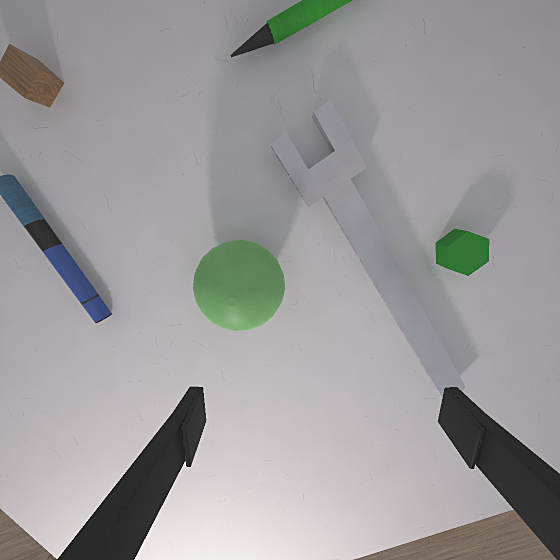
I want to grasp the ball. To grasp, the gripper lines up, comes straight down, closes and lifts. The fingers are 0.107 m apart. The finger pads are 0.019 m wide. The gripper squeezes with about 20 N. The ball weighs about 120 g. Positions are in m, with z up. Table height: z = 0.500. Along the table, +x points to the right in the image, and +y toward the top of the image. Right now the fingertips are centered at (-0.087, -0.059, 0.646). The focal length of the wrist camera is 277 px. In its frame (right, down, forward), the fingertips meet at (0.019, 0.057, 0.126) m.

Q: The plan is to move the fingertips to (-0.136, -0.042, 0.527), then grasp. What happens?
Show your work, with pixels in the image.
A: Open fingertips: (183, 286) and (309, 286)
Their height above the table: 0.027 m
Way in: clear.
The fingers overlap it by 0.046 m from their tips.
Width at the pads: 0.073 m
Once gripped, the pads press on it head-on.
Weight: about 120 g
Center of mass: (240, 285), 0.004 m horizontally from the middle of where it's gripped
The pads can hold that.
Answer: It's held firmly, and lifts cleanly.

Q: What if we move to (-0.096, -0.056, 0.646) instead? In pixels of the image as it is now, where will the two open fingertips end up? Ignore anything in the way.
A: (184, 399) and (421, 399)

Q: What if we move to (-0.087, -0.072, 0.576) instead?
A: (232, 347) and (383, 348)
